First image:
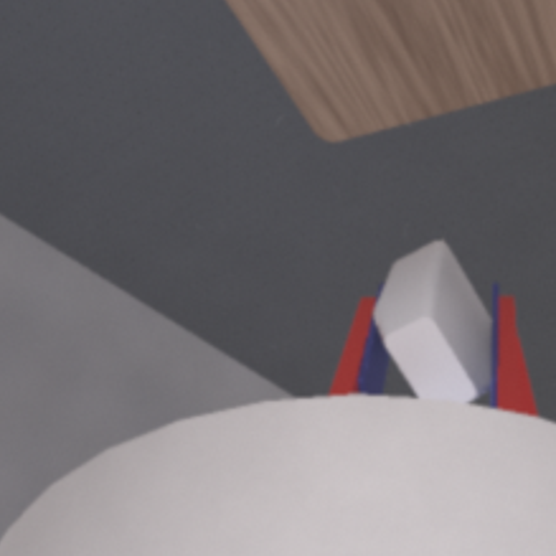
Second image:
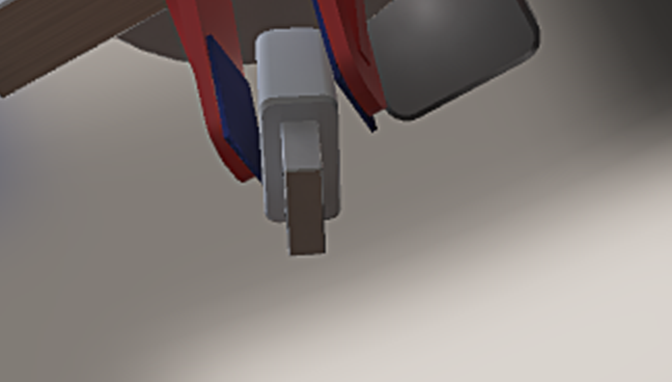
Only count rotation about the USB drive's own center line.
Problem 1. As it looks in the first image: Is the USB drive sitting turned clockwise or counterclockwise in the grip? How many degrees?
28° counterclockwise

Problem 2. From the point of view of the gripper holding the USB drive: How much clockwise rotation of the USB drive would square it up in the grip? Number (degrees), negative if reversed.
+28
